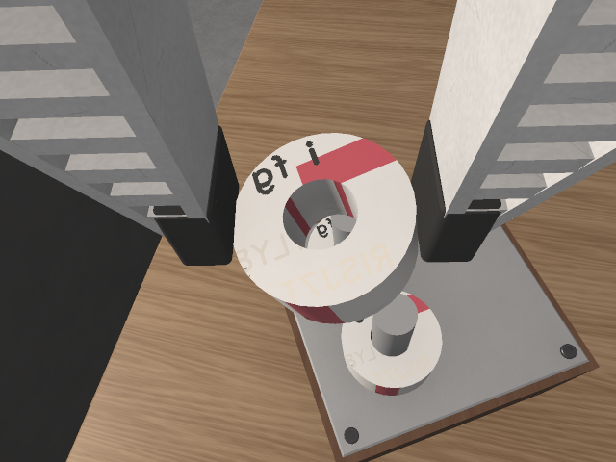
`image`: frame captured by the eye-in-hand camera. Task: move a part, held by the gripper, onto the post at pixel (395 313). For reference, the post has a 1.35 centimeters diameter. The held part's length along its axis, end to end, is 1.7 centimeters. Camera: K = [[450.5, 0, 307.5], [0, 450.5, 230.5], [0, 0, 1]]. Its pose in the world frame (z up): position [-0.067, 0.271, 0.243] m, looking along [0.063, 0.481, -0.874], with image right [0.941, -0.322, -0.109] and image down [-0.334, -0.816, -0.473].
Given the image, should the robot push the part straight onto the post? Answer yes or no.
No. Tilt the part's top 7° right and 7° farther from the camera, pivoting on its bottom. Shift the part 15.5 mm right. Then slide it straight on.
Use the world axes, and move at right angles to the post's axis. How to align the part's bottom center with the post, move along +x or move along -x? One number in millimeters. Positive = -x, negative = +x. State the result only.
-14.0
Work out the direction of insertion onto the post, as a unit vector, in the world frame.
[0.00, 0.00, -1.00]
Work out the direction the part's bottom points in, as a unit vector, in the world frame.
[0.16, 0.06, -0.98]
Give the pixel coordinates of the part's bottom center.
[336, 244]
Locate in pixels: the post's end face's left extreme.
[373, 312]
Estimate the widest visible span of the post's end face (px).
45 px
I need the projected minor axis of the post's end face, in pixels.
42 px
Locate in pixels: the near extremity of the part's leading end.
[332, 324]
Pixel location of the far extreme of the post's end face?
[395, 292]
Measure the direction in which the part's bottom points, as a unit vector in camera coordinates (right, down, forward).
[0.24, 0.36, 0.90]
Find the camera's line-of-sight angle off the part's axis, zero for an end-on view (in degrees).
23°
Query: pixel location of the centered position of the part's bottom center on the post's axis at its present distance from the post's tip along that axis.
[408, 247]
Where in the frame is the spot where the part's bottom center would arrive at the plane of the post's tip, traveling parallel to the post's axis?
[344, 310]
